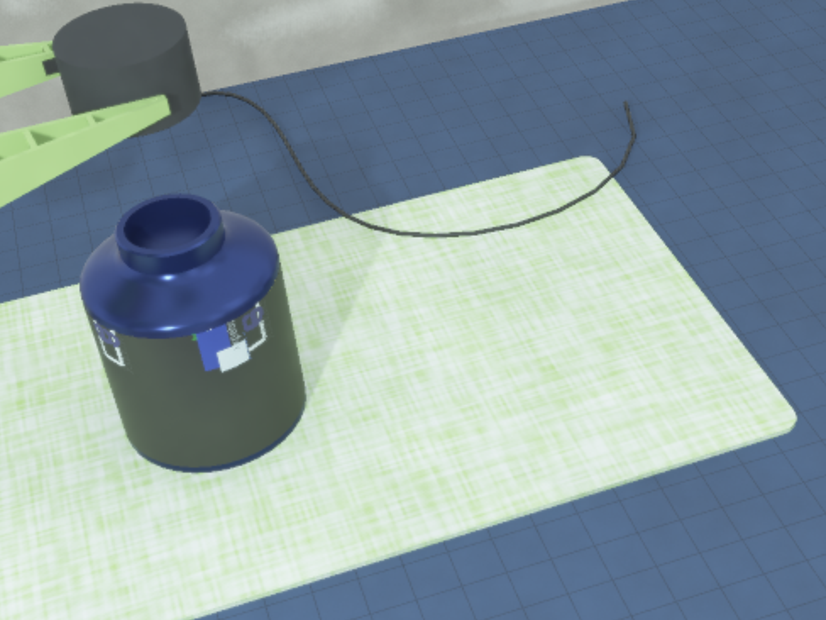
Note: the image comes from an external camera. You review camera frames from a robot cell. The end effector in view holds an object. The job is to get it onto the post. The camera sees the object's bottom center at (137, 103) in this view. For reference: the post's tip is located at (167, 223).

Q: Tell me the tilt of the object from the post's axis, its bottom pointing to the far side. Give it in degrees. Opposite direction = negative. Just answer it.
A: 0
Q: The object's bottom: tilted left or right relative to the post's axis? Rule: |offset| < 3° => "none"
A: none
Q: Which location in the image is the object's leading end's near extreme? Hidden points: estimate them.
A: (145, 135)
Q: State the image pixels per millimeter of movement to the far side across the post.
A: 1.3
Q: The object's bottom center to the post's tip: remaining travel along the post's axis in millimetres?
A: 59 mm
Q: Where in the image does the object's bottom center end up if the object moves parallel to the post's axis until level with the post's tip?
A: (168, 222)
